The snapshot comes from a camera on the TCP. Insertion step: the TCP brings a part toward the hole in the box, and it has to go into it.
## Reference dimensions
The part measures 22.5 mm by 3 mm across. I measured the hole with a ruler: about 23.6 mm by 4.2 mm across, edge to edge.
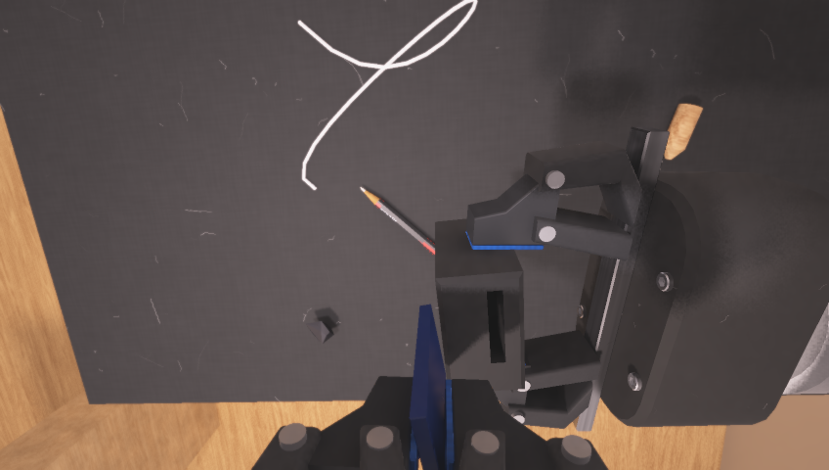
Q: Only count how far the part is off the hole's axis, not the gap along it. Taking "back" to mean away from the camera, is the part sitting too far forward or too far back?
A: too far back
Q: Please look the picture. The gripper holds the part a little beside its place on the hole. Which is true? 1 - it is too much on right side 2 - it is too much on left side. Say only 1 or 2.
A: 2
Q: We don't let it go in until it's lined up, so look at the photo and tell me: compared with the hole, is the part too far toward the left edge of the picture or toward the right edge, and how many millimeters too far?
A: Toward the left edge, 17.4 mm
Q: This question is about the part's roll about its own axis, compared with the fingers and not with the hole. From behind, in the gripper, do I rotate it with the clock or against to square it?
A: with
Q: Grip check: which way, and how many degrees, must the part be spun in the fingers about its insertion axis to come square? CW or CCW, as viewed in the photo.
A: CW 11.5°
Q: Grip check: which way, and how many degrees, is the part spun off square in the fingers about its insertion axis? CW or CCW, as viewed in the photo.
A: CCW 11.5°
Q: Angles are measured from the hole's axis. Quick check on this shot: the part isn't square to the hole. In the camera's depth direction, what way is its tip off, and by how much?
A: Away from the camera, 4.3°
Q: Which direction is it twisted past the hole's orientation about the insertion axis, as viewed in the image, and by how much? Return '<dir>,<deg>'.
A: counterclockwise,4.6
